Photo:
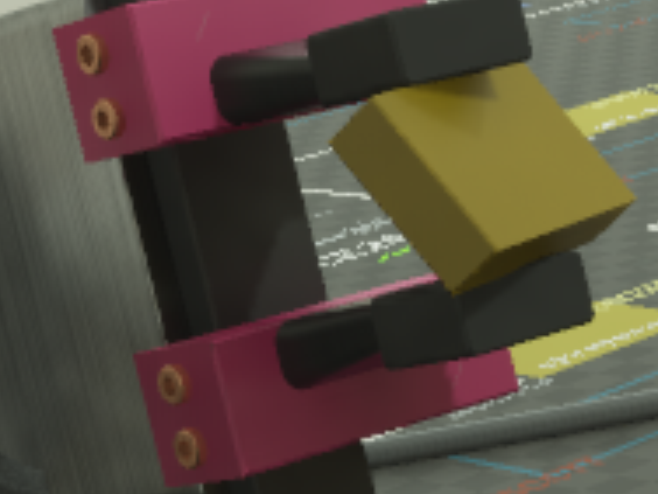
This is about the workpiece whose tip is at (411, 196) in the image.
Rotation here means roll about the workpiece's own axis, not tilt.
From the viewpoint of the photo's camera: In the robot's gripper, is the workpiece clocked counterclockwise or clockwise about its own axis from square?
Counterclockwise
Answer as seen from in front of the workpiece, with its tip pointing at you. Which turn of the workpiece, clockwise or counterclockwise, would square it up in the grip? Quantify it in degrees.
Clockwise, 28°
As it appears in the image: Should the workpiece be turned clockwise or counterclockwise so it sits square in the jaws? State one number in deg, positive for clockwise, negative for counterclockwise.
28
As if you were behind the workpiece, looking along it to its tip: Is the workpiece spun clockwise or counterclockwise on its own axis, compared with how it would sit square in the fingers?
Clockwise
